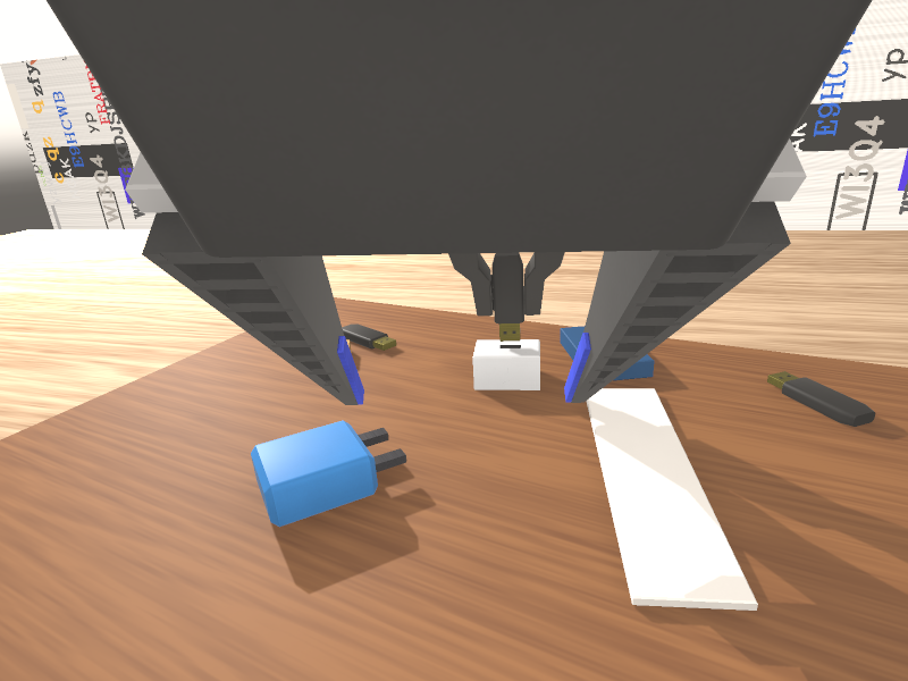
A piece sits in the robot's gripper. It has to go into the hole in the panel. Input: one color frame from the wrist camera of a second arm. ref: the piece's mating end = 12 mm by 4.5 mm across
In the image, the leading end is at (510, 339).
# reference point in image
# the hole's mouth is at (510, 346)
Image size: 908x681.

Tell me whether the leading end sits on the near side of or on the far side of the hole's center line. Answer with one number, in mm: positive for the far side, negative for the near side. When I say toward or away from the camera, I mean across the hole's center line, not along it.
1.0

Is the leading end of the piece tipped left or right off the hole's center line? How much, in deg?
0.9 deg right

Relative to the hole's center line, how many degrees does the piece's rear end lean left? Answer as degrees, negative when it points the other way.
0.9
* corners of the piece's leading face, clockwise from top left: (500, 338), (520, 337), (520, 341), (499, 341)
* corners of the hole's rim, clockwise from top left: (500, 345), (521, 344), (520, 348), (499, 348)
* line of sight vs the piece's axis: 65.1 deg
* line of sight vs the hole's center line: 67.3 deg
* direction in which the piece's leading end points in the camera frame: [0.08, 0.90, 0.43]
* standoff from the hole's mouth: 4.0 mm
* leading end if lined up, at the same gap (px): (510, 340)
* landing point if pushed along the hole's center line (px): (510, 345)
